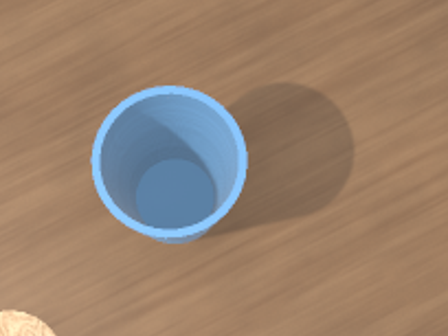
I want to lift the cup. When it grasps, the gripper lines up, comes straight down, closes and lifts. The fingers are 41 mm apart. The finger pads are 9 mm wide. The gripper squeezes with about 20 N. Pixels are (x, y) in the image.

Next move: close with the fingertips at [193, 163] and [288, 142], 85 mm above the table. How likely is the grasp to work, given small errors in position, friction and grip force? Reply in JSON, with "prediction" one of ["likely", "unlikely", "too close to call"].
{"prediction": "unlikely"}
